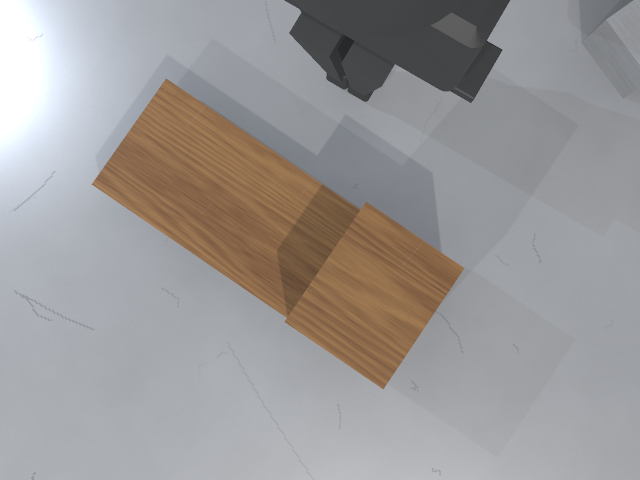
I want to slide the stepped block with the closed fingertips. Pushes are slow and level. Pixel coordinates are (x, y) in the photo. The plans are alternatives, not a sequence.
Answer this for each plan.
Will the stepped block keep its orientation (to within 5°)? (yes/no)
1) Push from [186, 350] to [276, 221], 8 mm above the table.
no
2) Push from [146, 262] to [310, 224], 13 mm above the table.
no
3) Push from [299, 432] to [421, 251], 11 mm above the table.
no
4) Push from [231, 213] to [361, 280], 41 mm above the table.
yes
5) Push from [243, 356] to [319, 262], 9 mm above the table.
no
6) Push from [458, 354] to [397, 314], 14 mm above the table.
yes
